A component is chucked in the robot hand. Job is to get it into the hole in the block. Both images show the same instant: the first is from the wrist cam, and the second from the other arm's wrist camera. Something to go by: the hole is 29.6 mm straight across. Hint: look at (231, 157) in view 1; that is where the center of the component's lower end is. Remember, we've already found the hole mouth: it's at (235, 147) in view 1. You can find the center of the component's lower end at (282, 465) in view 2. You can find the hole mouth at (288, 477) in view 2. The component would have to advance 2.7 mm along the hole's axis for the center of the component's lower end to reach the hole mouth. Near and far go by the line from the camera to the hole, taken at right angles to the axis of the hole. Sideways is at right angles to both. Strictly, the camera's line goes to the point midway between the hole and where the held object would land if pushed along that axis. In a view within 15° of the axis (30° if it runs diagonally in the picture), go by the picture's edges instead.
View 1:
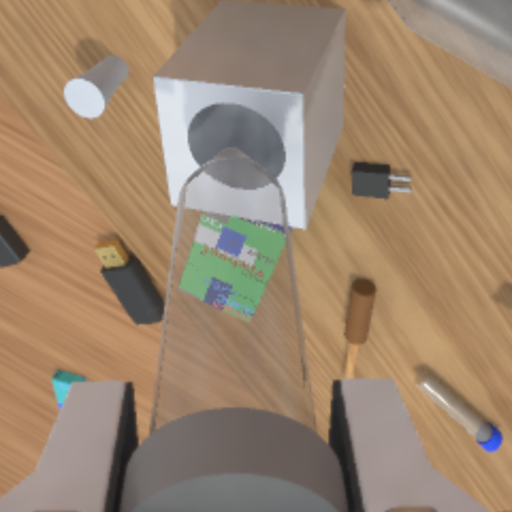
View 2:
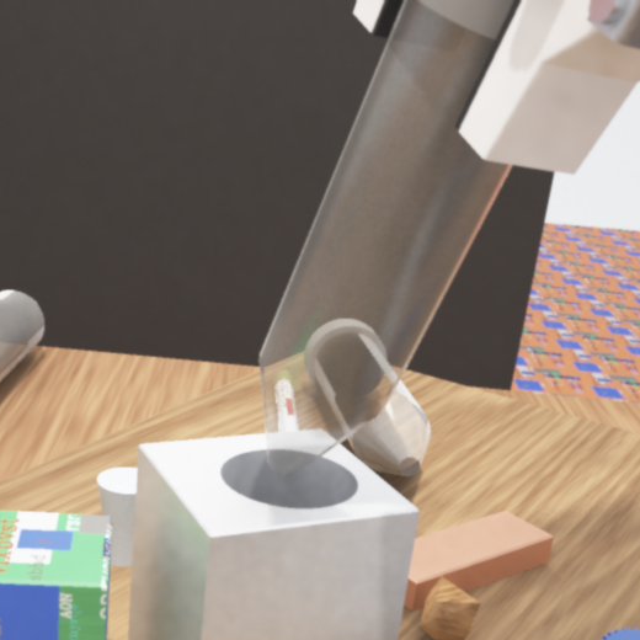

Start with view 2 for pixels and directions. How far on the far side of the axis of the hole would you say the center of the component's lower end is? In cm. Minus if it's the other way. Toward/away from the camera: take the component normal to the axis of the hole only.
-0.04
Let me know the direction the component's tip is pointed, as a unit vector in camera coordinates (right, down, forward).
[-0.28, 0.73, 0.62]
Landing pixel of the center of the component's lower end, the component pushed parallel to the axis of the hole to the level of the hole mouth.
(281, 477)
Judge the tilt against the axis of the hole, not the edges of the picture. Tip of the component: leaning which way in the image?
Left
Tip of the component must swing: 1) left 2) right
2
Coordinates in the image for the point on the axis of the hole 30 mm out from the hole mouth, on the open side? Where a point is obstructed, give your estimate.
(304, 343)
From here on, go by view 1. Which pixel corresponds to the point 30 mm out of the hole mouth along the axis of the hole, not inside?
(196, 215)
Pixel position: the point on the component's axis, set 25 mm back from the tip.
(231, 207)
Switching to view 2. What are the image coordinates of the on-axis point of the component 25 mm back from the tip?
(325, 374)
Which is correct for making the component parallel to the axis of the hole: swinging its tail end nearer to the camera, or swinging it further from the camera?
Further
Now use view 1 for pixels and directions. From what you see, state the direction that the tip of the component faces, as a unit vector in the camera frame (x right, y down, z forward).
[-0.01, -0.40, 0.92]
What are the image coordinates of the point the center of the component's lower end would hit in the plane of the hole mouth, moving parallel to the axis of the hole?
(234, 152)
